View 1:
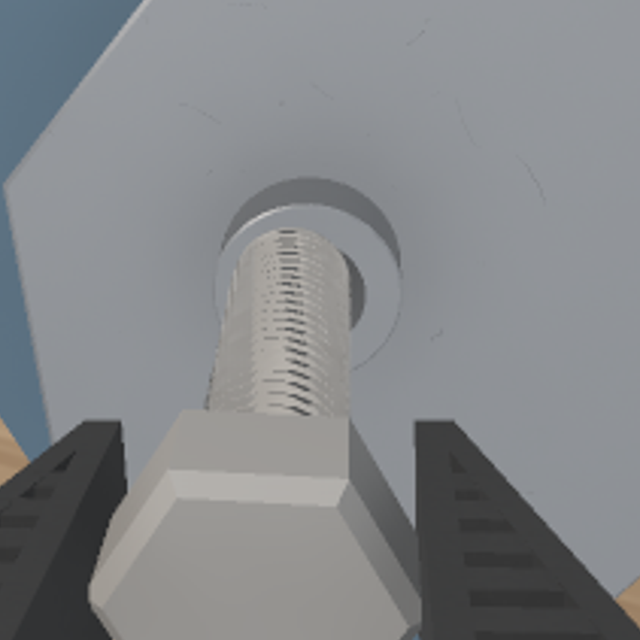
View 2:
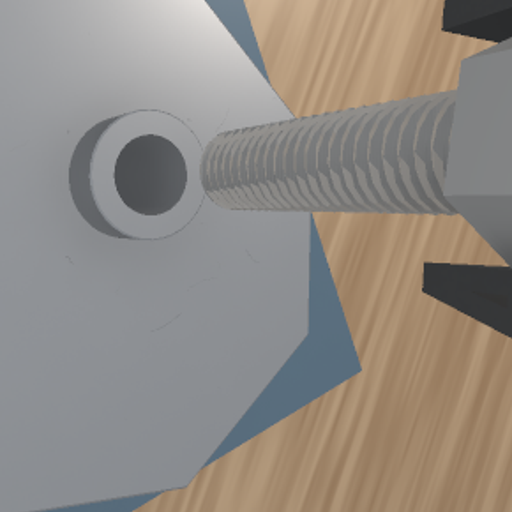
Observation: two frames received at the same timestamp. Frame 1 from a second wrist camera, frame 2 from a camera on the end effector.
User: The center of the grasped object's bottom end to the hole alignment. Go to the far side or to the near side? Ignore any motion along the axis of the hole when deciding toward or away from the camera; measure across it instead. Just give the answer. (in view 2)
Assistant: Near side
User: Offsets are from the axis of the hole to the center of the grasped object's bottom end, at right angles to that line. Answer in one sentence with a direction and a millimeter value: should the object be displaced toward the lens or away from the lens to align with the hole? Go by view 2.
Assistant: It should be displaced 9.3 mm toward the lens.
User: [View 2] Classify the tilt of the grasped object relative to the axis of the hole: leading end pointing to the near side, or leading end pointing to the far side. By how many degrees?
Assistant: 0 deg
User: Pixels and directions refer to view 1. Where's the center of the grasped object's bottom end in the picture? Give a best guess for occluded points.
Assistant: x=292, y=280
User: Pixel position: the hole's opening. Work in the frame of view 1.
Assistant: x=306, y=295
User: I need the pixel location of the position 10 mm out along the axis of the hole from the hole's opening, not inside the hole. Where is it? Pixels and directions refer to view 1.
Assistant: x=303, y=322
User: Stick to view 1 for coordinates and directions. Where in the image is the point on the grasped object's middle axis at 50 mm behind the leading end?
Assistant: x=270, y=471
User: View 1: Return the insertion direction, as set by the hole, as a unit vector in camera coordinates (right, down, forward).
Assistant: [0.09, -0.34, 0.93]
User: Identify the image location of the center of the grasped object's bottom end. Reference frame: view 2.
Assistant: x=232, y=170
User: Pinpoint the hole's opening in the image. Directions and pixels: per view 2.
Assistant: x=151, y=175
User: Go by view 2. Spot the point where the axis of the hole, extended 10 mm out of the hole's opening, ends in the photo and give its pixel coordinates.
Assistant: x=173, y=173
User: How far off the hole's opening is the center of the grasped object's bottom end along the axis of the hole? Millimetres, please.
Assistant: 17.2 mm
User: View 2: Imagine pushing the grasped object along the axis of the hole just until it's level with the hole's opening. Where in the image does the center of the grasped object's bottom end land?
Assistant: x=189, y=174
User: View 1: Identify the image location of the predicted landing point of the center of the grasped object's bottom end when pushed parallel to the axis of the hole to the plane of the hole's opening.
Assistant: x=298, y=236
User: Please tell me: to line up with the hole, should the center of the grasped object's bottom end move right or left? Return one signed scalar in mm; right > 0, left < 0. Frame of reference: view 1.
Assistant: 2.3
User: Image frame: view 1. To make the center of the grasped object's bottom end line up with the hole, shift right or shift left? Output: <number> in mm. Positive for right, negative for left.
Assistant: 2.3
